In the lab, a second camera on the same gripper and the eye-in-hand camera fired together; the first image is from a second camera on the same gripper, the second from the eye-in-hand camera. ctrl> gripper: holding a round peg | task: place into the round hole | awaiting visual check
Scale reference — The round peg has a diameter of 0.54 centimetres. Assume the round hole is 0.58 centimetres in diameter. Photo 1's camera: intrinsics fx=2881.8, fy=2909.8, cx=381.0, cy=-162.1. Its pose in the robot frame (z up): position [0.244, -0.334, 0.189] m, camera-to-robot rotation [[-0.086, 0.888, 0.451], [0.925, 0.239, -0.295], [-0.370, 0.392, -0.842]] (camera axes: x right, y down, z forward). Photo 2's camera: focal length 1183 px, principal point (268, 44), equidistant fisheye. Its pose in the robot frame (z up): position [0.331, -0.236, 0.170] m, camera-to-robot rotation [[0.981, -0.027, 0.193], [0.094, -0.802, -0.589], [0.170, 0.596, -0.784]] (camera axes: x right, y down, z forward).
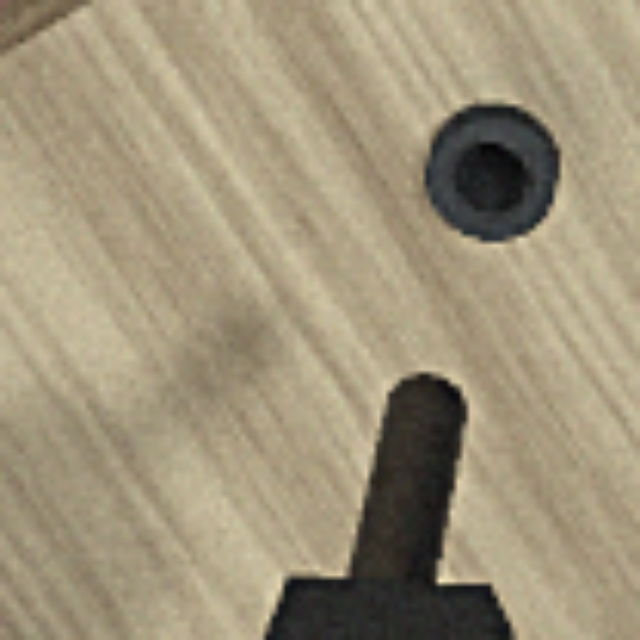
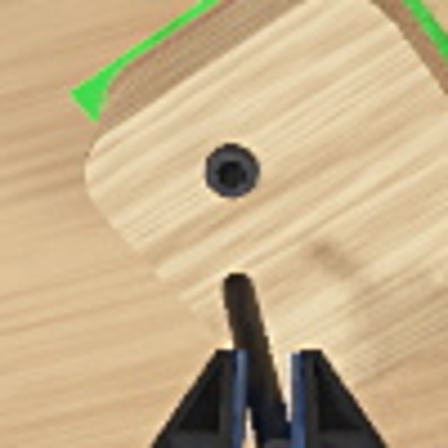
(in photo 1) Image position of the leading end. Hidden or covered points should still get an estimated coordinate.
(427, 408)
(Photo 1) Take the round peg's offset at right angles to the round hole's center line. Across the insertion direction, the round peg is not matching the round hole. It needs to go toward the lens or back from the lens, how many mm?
Toward the lens, 1.9 mm.
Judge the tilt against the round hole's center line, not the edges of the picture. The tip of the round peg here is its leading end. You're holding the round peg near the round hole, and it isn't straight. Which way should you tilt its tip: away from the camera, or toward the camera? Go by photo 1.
away
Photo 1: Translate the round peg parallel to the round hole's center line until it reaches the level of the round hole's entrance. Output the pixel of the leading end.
(480, 202)
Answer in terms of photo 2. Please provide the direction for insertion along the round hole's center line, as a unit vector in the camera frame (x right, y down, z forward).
[0.00, -0.40, 0.92]
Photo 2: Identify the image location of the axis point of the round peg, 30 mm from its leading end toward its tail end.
(266, 405)
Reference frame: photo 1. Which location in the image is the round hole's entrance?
(490, 181)
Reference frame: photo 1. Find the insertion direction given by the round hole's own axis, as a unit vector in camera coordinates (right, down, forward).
[0.13, -0.26, 0.96]
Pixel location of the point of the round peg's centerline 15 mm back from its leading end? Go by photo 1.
(396, 556)
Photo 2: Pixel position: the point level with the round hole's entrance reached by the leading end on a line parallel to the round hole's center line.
(241, 179)
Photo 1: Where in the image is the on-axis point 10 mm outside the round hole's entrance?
(477, 233)
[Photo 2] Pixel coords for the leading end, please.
(237, 286)
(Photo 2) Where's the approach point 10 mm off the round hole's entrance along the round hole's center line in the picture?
(230, 204)
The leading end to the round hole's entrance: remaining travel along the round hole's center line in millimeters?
34.6 mm
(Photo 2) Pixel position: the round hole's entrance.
(231, 176)
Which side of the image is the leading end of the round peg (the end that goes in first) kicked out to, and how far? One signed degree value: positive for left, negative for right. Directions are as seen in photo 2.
8.9°
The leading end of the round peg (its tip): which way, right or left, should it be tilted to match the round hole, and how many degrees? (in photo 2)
Right, 8.9°
